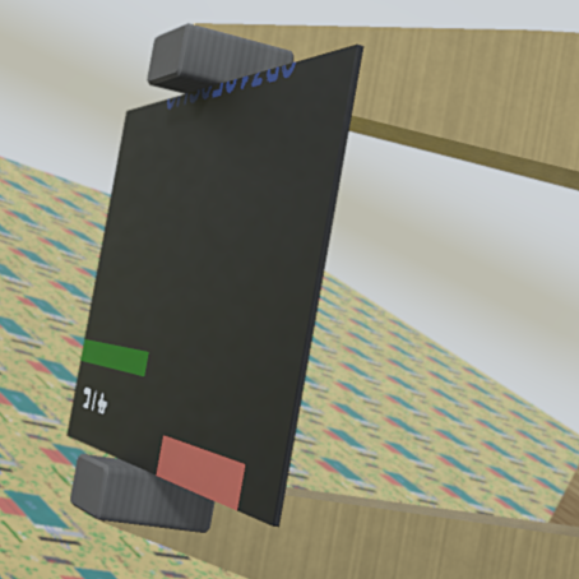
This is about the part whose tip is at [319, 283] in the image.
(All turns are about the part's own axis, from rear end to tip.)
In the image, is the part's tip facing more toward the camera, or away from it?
Toward
